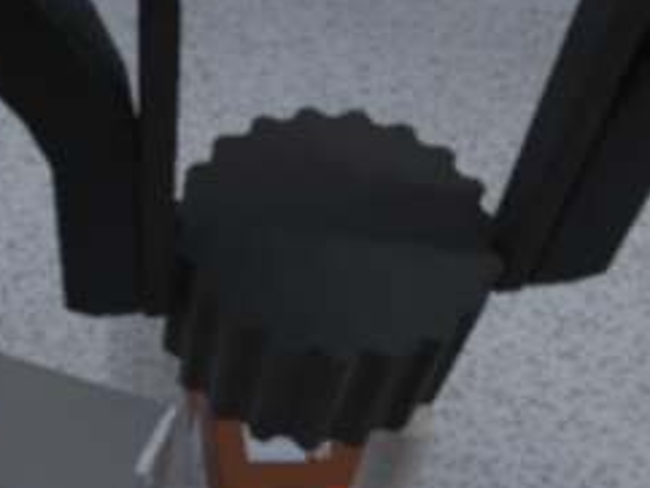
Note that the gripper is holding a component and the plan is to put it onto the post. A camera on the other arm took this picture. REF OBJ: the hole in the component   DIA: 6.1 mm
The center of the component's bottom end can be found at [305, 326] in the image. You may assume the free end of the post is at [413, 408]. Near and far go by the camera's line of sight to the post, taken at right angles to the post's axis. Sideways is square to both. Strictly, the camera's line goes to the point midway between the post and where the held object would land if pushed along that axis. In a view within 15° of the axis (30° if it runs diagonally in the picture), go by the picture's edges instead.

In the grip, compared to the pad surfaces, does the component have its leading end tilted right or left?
left
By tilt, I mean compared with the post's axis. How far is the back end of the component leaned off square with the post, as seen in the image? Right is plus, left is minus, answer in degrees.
2°
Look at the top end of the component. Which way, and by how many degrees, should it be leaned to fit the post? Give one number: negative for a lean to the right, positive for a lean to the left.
+2°
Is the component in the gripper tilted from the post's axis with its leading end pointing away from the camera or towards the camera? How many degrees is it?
13 degrees away
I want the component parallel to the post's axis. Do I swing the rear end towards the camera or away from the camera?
away
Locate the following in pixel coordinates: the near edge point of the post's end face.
[409, 422]
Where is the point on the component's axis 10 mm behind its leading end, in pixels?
[328, 253]
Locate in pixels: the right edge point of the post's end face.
[435, 414]
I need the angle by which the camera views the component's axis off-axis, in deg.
38
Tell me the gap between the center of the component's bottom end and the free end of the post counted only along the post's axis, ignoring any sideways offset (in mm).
7
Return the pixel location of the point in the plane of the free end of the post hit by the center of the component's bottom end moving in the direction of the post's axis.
[290, 380]
